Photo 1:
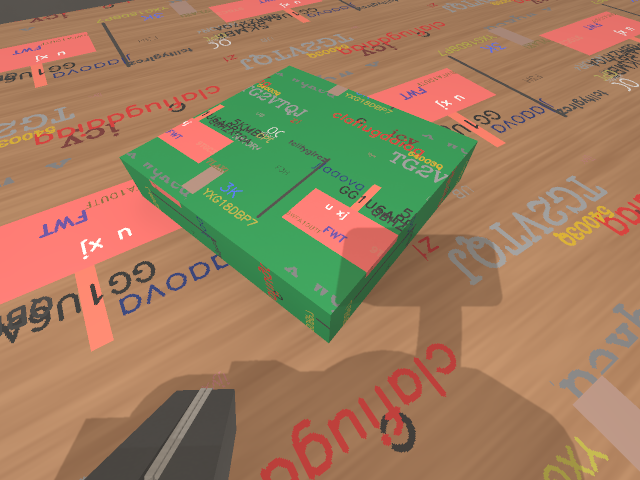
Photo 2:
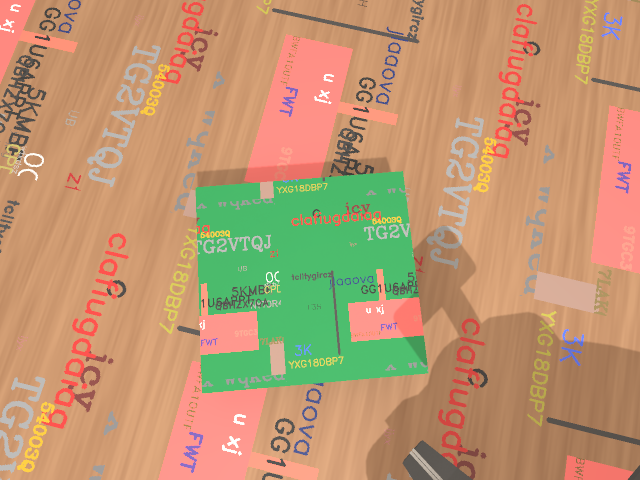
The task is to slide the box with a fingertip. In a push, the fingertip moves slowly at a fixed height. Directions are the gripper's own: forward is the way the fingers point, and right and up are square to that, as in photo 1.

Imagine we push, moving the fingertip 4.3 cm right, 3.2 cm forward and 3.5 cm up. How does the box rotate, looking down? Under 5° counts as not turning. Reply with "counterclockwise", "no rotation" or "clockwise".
counterclockwise

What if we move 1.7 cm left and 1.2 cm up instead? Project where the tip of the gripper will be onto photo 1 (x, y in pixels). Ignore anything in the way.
[139, 365]

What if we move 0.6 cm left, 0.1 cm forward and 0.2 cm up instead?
[185, 397]

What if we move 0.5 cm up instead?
[207, 389]
